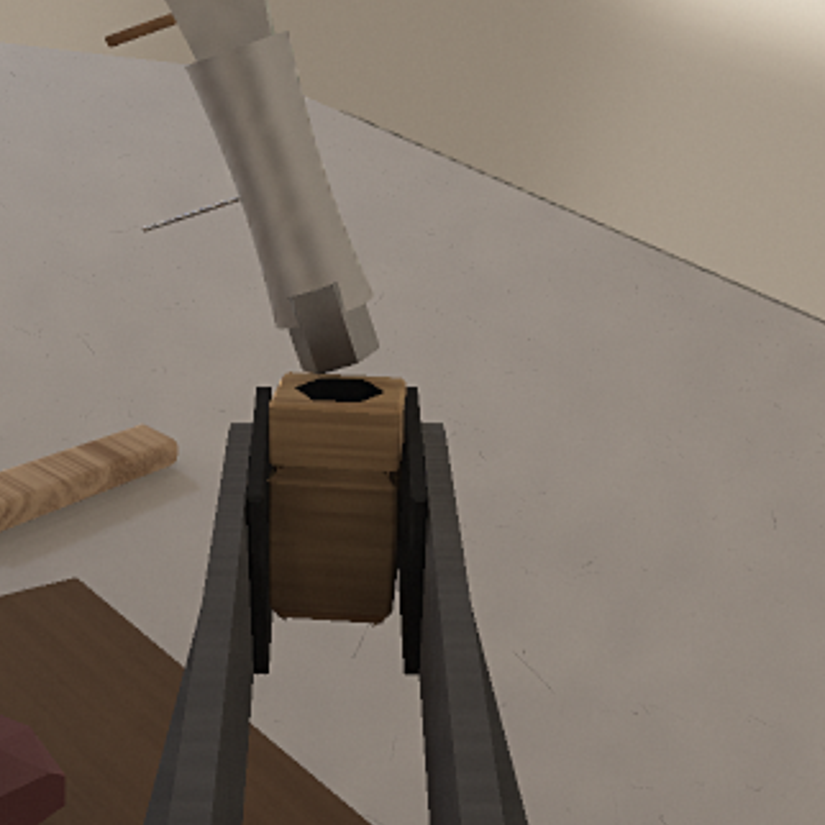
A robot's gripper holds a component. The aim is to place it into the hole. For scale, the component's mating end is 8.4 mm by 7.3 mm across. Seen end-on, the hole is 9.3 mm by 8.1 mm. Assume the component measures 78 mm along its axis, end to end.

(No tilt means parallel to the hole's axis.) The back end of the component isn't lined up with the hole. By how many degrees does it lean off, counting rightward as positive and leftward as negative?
-20°
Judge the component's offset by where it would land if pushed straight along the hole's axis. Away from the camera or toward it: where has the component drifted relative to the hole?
Away from it
